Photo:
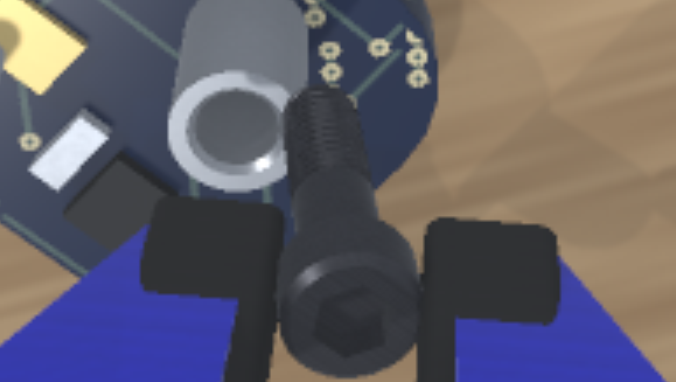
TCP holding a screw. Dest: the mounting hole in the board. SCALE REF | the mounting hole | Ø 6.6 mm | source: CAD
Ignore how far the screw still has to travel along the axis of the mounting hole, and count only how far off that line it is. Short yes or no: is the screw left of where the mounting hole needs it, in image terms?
No
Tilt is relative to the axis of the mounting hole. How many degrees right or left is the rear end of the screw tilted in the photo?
5° right.
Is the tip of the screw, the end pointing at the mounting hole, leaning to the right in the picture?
No
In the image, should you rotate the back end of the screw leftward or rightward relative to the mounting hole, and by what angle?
Leftward, 5°
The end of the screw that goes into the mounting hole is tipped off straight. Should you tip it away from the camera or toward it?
toward
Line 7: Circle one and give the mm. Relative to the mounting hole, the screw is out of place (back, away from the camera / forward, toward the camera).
Forward, toward the camera, 2 mm
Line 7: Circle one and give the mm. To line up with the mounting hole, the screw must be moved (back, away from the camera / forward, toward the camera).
Back, away from the camera, 2 mm
